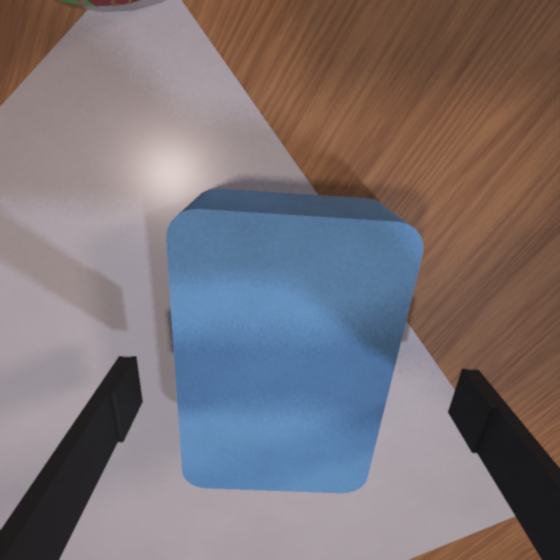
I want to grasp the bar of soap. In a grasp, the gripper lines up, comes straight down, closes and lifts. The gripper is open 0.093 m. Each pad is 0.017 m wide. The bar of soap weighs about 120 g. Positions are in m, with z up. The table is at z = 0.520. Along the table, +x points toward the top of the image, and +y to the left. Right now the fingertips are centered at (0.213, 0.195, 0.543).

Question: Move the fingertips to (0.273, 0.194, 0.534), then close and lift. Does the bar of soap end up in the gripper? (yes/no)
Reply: no

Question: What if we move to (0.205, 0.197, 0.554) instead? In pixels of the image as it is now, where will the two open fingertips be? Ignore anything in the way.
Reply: (126, 427) and (459, 438)

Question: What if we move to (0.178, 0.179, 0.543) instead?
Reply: (207, 463) and (480, 471)

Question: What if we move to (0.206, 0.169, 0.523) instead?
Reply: (237, 357) and (494, 366)
